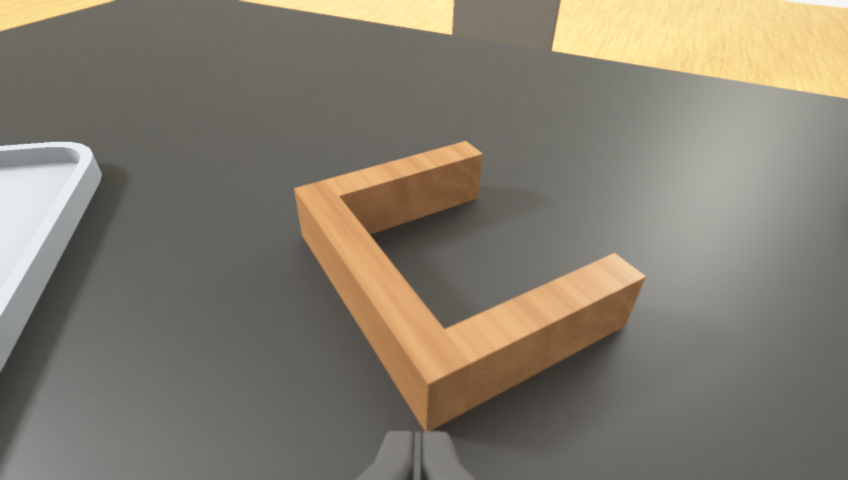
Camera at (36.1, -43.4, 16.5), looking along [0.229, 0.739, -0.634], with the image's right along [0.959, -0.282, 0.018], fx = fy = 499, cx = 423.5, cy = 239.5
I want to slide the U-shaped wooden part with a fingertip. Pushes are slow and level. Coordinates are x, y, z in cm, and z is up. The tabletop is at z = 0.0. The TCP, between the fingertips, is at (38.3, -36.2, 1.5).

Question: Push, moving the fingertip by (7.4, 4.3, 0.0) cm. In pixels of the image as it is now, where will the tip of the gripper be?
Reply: (563, 313)

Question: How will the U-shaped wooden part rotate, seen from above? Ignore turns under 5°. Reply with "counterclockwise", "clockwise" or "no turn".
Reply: counterclockwise

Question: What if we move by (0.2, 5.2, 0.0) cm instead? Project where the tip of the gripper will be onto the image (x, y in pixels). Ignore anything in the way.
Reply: (386, 335)

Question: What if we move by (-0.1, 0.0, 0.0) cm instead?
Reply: (414, 463)
